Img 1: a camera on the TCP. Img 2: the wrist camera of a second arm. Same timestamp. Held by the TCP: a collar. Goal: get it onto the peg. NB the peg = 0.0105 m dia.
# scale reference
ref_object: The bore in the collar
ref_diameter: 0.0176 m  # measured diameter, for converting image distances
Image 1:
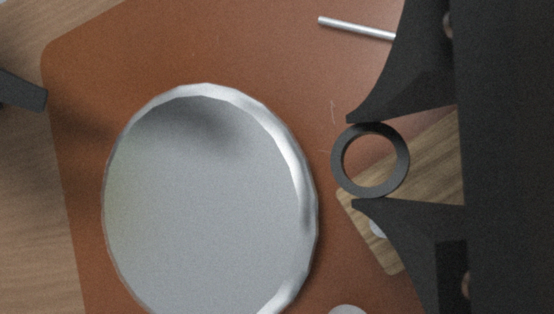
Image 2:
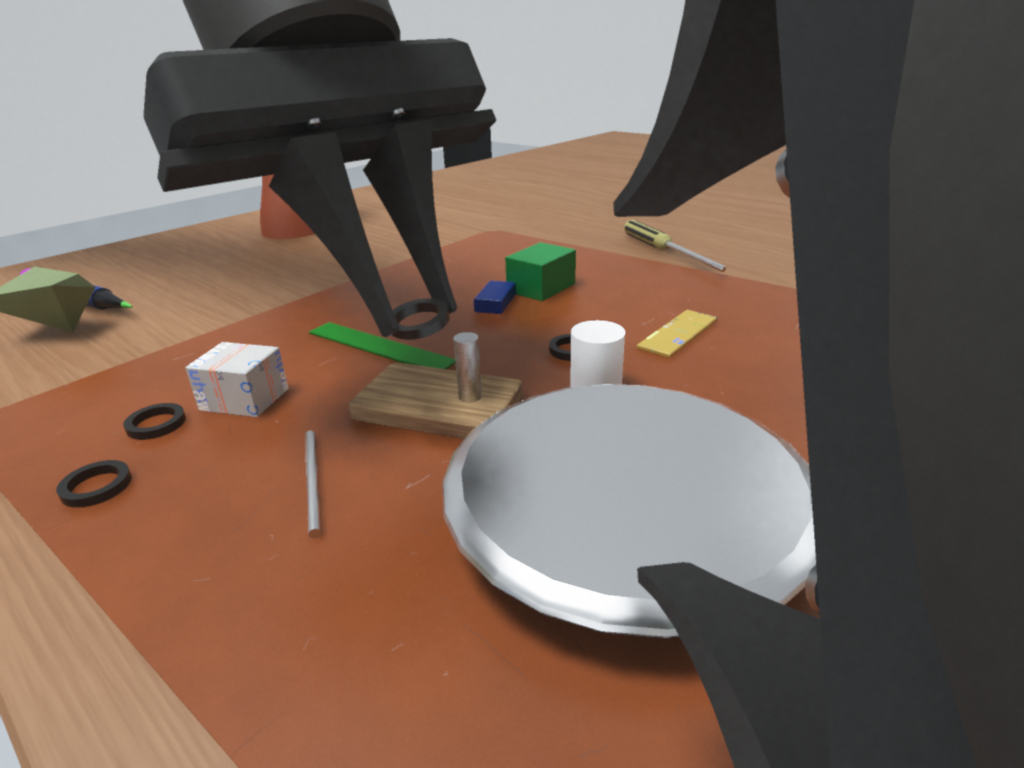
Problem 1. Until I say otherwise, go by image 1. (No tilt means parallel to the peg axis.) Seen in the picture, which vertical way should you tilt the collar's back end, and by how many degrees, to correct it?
Down, 9.6°
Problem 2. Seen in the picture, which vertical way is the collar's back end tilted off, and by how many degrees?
Up, 9.6°
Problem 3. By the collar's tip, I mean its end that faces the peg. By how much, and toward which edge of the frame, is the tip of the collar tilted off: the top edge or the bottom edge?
9.6° toward the bottom edge
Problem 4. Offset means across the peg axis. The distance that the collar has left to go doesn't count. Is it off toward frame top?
Yes
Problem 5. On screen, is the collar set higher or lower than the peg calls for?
higher
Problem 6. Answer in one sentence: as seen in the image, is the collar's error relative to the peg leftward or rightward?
Its error is leftward.
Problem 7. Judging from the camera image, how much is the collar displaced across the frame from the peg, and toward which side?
2 mm toward the left
